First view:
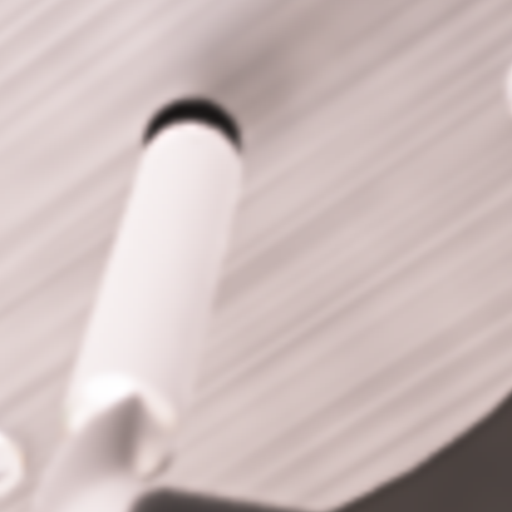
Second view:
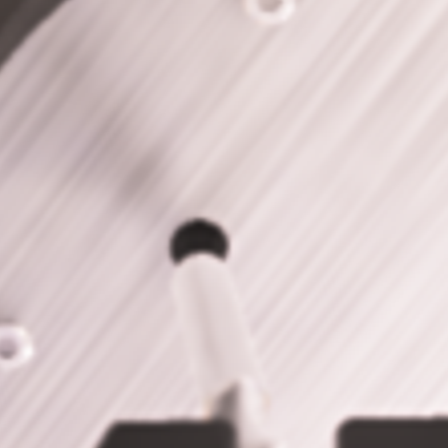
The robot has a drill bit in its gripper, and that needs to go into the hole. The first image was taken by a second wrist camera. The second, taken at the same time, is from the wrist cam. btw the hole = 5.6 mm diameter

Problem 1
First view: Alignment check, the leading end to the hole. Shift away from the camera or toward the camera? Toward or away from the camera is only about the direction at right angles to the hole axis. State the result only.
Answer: away

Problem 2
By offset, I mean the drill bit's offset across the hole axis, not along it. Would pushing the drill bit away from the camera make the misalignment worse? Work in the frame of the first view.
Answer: No

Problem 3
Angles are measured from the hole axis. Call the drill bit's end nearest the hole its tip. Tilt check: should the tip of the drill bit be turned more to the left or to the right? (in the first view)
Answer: left

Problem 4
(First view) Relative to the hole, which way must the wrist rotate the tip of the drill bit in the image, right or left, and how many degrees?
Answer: Left, 3 degrees
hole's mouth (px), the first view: [192, 142]
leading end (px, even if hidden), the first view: [193, 166]
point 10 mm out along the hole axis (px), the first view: [180, 220]
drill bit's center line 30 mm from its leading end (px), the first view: [115, 449]
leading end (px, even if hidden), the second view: [201, 280]
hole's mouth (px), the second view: [199, 247]
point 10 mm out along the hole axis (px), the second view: [204, 285]
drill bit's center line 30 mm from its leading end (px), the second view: [239, 416]
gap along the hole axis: 5.6 mm
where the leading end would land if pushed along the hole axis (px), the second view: [198, 259]
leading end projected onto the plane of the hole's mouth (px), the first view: [199, 124]
